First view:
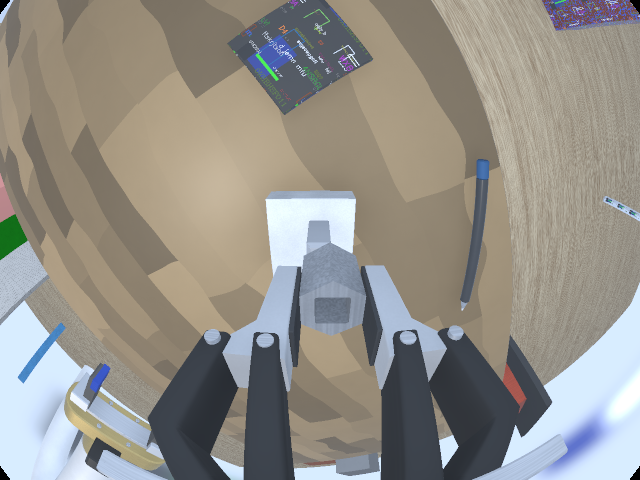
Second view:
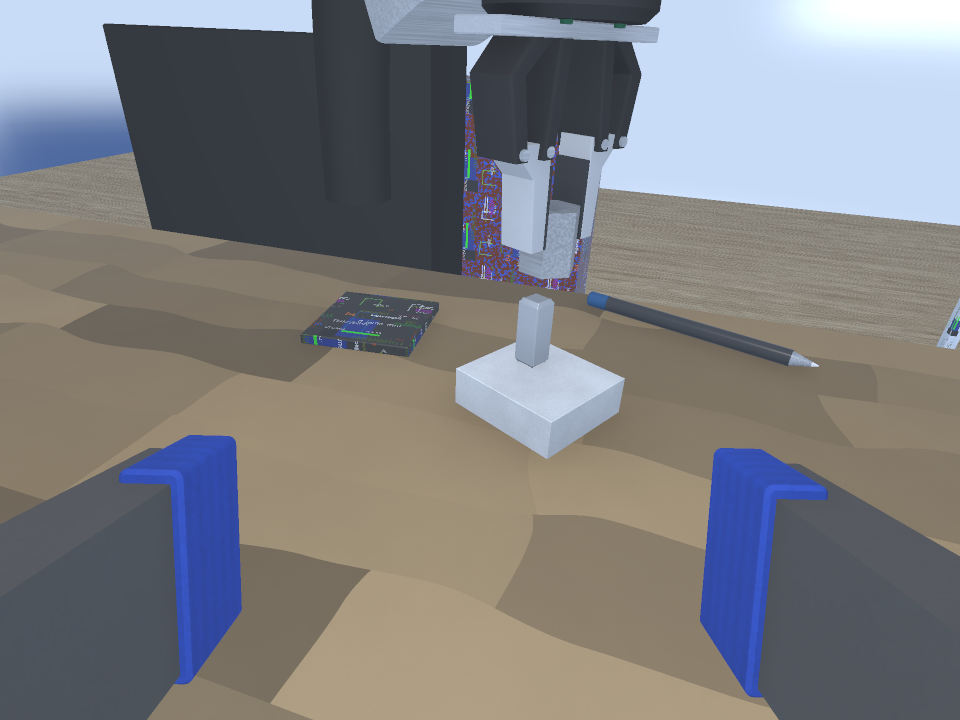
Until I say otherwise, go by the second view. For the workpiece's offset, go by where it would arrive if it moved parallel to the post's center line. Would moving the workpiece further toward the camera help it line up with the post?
Yes

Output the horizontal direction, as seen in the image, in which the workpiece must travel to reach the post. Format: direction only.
left

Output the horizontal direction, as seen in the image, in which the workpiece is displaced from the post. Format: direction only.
right
